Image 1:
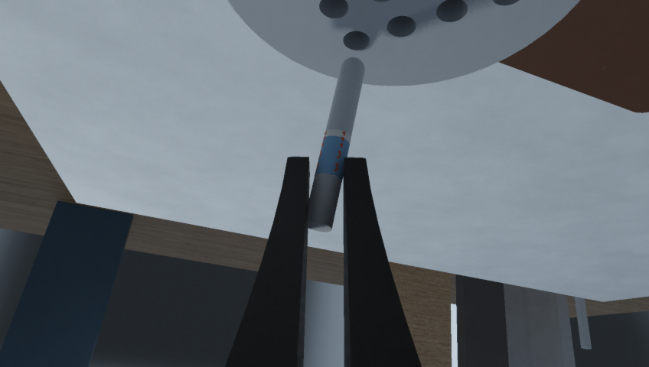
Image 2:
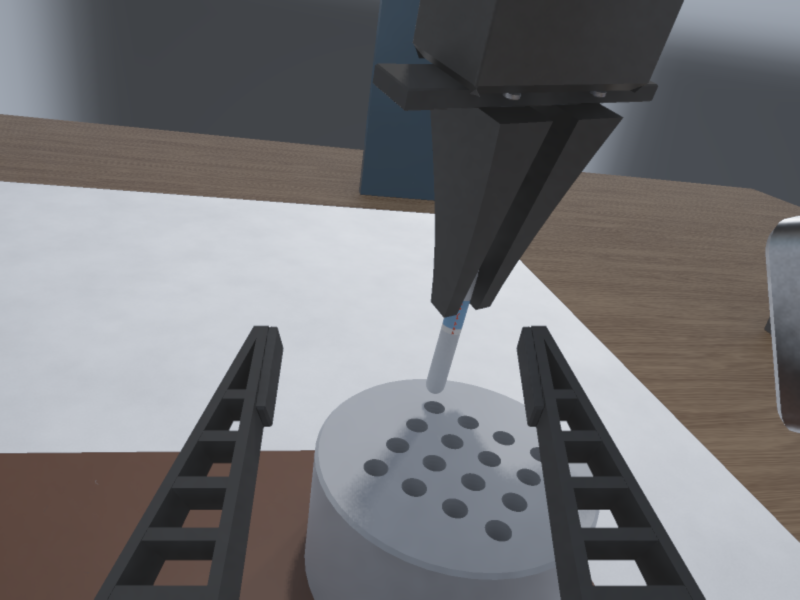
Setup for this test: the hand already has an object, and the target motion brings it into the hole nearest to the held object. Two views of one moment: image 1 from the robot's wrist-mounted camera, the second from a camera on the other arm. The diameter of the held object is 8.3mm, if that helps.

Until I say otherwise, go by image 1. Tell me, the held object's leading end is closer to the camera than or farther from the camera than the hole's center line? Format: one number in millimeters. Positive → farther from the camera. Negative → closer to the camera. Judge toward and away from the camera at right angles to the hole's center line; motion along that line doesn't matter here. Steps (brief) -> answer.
Image 1: tip at (354, 60), hole at (356, 40)
Image 2: tip at (433, 392), hole at (434, 407)
Let g be the gap along the axis, d the offset away from image 1's camera, and s the offset to the right in image 1
s ≈ 0.0 mm
In image 1 it looks 6.3 mm out along the axis: 0.74 g + 0.67 d = 6.3
In image 2 it looks -1.8 mm across the axis (right is positive): -0.64 d - 0.76 s = -1.8
Solving: g = 6.0 mm, d = 2.8 mm
Answer: 2.8
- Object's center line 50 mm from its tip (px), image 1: (324, 194)
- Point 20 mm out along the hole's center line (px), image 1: (352, 89)
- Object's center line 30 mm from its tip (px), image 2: (450, 330)
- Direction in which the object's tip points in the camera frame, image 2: [-0.22, 0.90, 0.36]
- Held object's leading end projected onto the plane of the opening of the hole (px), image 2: (430, 403)
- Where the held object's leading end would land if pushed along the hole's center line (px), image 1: (355, 46)
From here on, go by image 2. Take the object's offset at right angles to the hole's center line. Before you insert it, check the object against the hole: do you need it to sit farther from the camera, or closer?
Closer
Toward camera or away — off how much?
2.2 mm away from the camera.
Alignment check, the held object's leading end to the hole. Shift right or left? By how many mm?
Right, 1.8 mm
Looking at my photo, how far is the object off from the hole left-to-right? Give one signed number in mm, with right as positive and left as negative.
-1.8 mm
